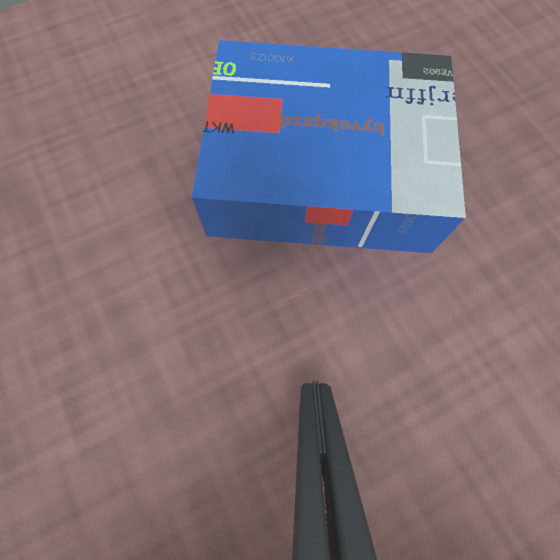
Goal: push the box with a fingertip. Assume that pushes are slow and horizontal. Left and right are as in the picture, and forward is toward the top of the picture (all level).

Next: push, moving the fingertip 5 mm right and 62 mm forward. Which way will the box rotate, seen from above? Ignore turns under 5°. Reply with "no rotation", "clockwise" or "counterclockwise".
no rotation

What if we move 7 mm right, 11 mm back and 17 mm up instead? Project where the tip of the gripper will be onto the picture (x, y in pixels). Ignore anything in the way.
(357, 444)
